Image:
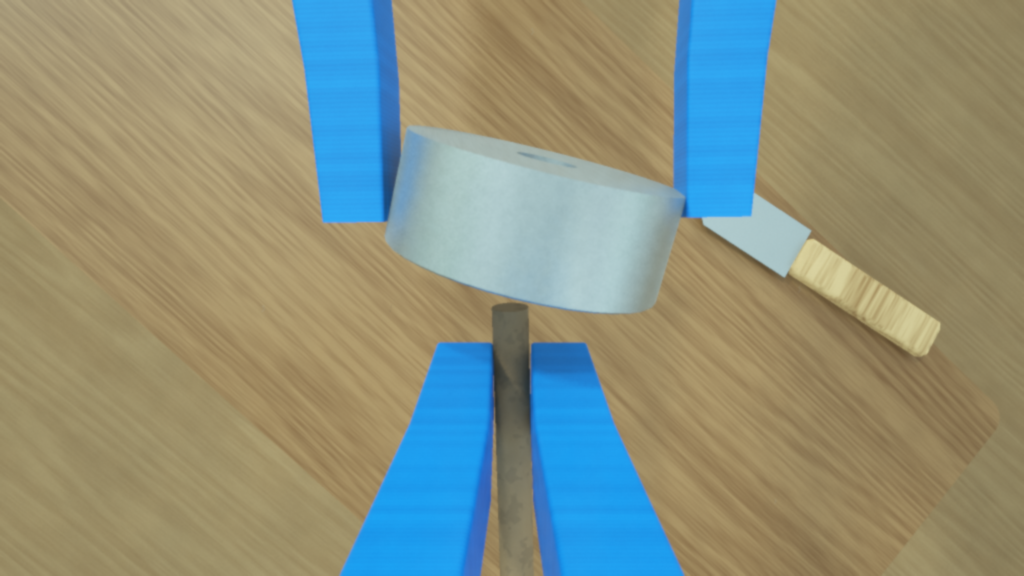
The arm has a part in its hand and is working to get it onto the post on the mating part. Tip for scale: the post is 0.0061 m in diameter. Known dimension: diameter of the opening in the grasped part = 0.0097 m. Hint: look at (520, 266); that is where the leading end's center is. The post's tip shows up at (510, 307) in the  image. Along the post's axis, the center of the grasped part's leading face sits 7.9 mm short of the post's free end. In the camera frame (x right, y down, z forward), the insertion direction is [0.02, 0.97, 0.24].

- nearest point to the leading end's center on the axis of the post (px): (508, 260)

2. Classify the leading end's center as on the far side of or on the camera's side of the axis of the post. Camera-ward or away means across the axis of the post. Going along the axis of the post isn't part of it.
camera's side

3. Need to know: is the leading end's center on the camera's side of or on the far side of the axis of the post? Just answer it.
camera's side
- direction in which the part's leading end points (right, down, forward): [-0.23, 0.94, 0.24]
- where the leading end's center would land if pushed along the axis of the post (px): (521, 314)
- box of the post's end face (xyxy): [491, 302, 528, 312]
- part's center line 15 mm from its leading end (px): (543, 173)
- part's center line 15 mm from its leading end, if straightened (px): (518, 170)

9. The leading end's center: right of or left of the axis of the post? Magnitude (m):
right, 0.0019 m

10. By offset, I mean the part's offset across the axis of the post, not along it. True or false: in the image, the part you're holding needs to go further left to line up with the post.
True

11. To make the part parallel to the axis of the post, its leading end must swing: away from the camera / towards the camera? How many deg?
0°
